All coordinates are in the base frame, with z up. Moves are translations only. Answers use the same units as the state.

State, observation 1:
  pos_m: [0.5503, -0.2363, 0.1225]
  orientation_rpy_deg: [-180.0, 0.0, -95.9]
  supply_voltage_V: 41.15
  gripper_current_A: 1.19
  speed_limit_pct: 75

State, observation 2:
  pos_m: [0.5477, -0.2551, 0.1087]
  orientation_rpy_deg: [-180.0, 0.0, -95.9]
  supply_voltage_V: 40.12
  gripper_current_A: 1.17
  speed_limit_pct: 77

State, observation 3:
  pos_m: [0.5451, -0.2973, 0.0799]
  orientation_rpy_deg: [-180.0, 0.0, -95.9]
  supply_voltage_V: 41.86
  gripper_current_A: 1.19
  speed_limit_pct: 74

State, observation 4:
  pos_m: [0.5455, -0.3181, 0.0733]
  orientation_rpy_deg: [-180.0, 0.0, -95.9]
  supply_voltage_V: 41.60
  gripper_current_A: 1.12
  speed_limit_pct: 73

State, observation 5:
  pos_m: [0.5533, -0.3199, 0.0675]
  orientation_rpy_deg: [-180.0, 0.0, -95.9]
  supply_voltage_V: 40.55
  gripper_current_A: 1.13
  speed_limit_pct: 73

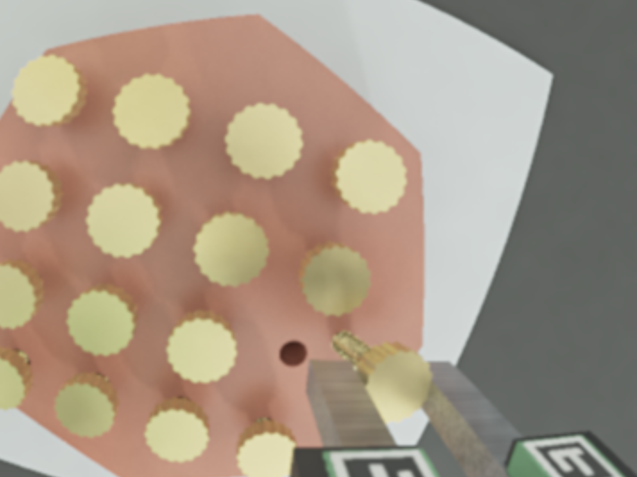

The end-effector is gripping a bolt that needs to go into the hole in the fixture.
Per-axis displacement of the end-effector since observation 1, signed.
[0.0030, -0.0836, -0.0550]
